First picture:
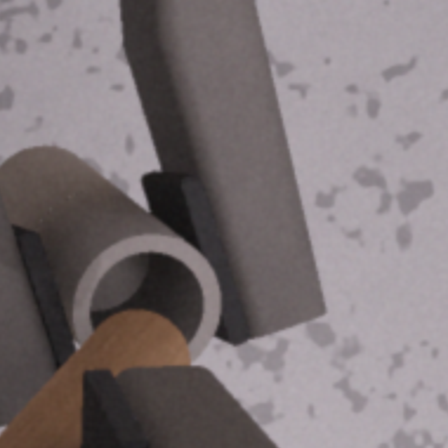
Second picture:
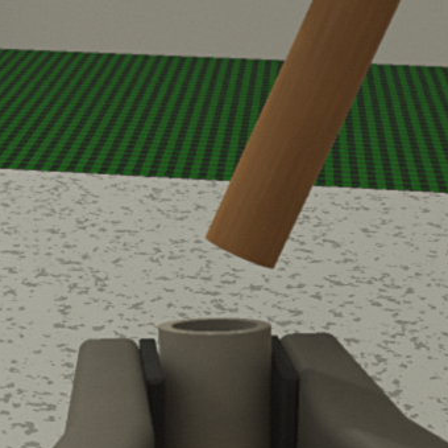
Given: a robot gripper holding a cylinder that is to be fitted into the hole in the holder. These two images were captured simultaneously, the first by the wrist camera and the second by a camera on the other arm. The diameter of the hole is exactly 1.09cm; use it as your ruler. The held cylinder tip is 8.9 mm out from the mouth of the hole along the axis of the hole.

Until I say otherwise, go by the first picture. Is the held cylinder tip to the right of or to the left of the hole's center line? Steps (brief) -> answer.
Tip at [138, 360], hole at [147, 308]
Gap along the axis ≈ 8.9 mm
Pushed straight in, it lands at [118, 338]
Its miss has a component of 27.5 px left
Scale that way ≈ 10.45 px/mm
Offset = 27.5 / 10.45 = 2.6 mm
So: left

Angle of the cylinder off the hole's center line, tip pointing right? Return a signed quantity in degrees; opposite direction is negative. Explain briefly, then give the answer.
Tip at [138, 360]
20 mm back along its center line: [85, 425]
If it were straight, that would be at [191, 419]
The difference has a component of 100.5 px left
At about 11.96 px/mm, that's 100.5 / 11.96 = 8.4 mm
Its rear end leans asin(8.4 / 20) = 25° that way, so its tip points right
So: +25

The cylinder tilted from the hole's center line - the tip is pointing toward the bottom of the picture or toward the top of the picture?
up

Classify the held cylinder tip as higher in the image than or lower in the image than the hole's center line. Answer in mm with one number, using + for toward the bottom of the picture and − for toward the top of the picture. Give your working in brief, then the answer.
Tip at [138, 360], hole at [147, 308]
Gap along the axis ≈ 8.9 mm
Pushed straight in, it lands at [118, 338]
Its miss has a component of 29.0 px toward the bottom of the picture
Scale that way ≈ 10.38 px/mm
Offset = 29.0 / 10.38 = 2.8 mm
So: +2.8

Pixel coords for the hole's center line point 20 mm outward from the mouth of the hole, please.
[198, 359]

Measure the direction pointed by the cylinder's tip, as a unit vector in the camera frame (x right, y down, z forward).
[0.36, -0.34, 0.87]

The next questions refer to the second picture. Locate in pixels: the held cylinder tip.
[239, 252]

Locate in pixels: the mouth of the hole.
[214, 325]

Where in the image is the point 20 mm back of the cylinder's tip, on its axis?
[309, 101]

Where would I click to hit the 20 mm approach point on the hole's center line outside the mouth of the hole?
[213, 163]

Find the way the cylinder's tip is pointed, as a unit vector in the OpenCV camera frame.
[-0.39, 0.88, 0.27]

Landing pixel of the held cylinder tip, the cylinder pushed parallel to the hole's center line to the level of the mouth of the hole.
[239, 322]

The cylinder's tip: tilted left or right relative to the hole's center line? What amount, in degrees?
25° left
